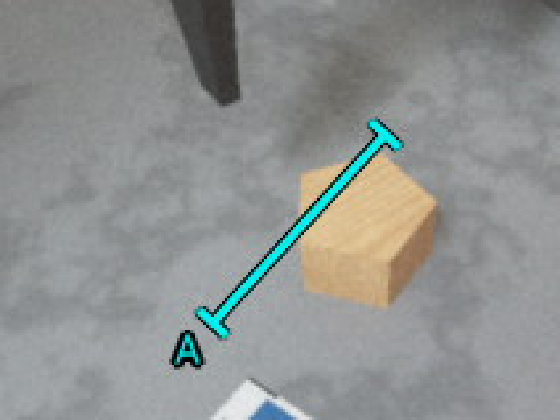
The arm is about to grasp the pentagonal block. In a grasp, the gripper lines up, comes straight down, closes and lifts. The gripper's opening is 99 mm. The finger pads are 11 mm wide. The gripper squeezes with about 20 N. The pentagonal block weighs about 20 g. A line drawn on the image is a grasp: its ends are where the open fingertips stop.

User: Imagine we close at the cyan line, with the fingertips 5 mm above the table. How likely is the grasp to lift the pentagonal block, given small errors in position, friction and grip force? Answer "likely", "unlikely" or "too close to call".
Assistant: unlikely
